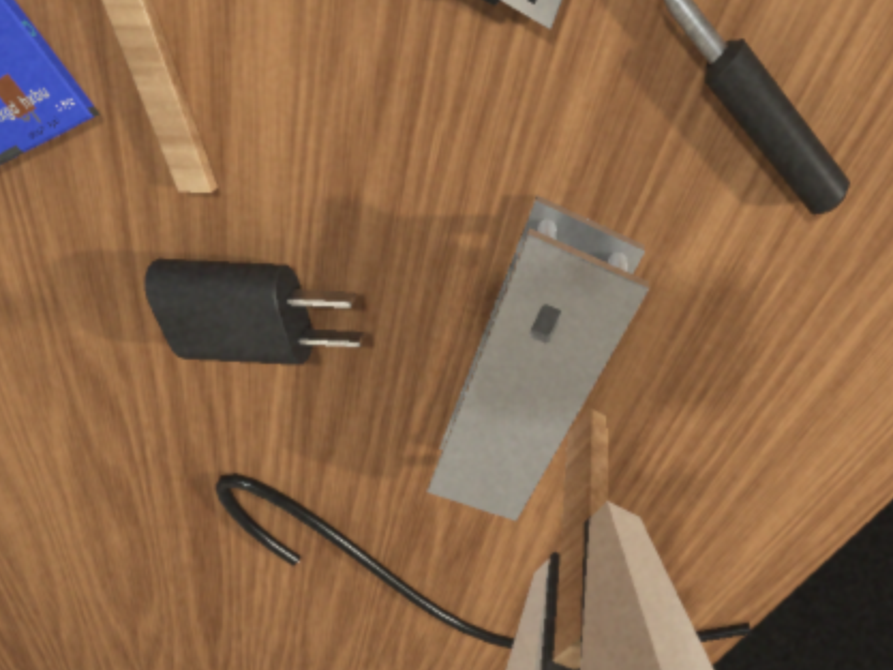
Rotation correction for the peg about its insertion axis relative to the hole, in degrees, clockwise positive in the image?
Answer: -9
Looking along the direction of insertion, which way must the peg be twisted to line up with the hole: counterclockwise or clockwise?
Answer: counterclockwise
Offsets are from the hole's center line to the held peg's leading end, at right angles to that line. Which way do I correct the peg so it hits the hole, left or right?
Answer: left
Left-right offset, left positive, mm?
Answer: -11.5 mm
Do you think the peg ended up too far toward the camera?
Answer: No
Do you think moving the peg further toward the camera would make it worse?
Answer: No
